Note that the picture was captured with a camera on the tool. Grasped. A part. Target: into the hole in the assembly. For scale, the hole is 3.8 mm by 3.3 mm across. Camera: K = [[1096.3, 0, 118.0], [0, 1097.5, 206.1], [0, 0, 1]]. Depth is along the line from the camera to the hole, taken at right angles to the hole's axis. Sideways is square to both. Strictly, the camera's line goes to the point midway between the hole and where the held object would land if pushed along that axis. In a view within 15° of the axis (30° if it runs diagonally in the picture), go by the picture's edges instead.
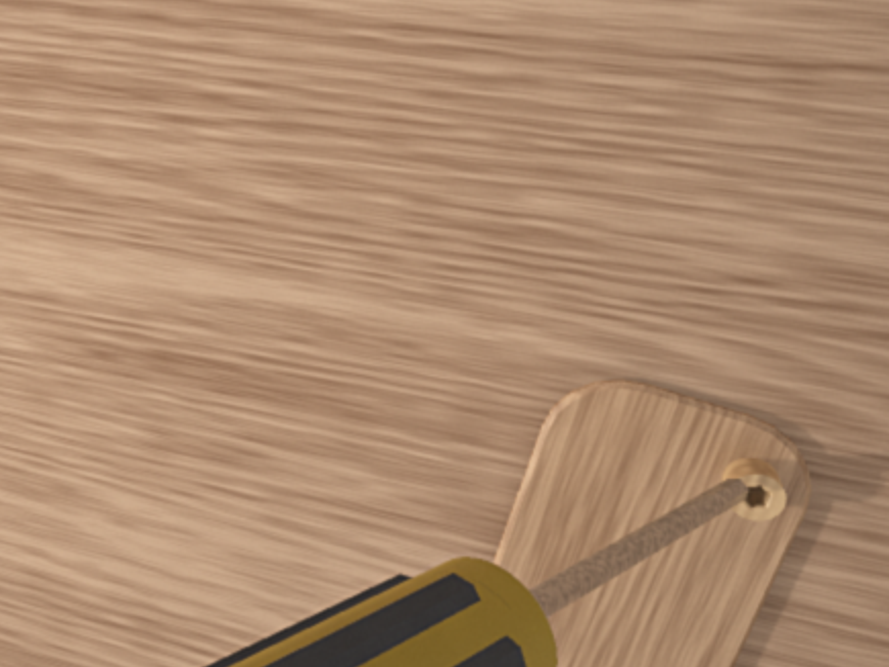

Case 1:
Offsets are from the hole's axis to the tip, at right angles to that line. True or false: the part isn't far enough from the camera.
True

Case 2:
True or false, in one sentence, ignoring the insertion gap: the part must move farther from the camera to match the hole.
True, it must move farther from the camera.

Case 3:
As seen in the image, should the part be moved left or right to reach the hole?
Right

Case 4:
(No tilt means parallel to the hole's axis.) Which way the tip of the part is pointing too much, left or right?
It points too much to the right.

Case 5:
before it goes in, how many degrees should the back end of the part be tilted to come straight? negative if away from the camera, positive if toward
-19°
